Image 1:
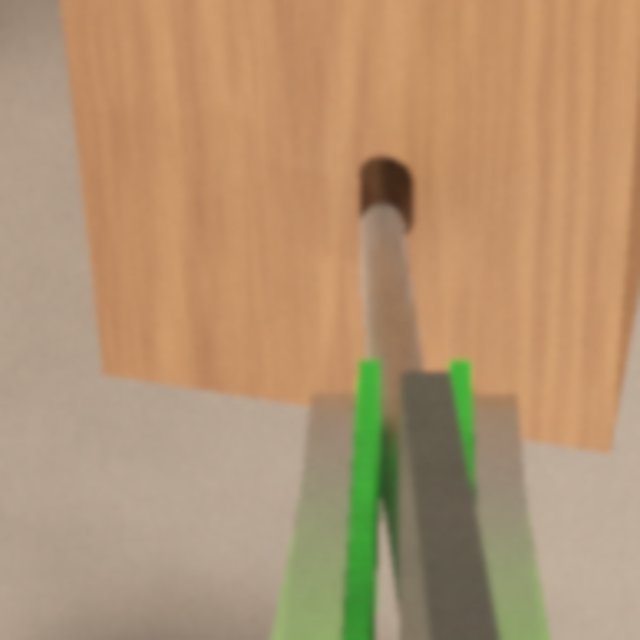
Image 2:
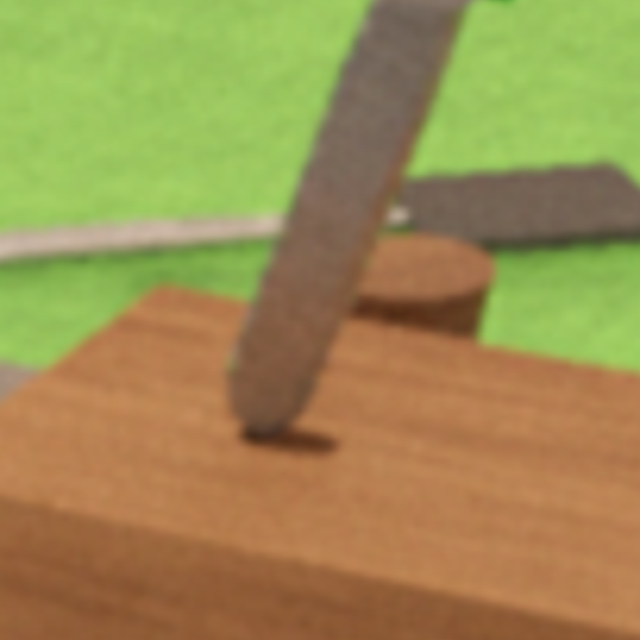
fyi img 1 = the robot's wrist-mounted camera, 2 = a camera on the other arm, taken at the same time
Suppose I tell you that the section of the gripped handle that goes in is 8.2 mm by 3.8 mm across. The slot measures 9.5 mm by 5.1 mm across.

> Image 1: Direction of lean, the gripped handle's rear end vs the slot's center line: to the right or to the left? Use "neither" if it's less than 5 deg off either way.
Right
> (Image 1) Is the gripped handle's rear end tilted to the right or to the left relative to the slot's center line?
Right
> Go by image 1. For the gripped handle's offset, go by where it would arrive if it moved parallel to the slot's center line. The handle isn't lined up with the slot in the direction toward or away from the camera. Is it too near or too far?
Too far
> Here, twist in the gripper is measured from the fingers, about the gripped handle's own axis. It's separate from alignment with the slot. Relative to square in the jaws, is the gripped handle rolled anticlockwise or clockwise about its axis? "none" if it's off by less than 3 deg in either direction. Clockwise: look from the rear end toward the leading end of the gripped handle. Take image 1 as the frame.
none
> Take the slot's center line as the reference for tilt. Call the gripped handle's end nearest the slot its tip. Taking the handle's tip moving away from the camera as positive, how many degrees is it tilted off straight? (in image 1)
25°
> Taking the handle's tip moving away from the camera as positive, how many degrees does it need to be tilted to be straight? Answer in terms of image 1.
-25°
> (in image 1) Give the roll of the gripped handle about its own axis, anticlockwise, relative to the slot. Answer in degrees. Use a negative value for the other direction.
2
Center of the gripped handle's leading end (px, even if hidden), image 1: (380, 236)
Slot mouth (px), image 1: (386, 198)
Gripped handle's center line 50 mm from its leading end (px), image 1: (403, 453)
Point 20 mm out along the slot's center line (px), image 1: (330, 342)
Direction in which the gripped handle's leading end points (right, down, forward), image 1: [-0.05, -0.17, 0.98]
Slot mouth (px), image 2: (289, 440)
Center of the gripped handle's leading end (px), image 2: (254, 419)
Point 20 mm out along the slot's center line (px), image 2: (301, 217)
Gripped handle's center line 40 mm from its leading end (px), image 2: (398, 59)
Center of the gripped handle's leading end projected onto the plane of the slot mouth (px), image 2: (253, 431)
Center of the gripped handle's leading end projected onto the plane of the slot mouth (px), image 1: (383, 229)
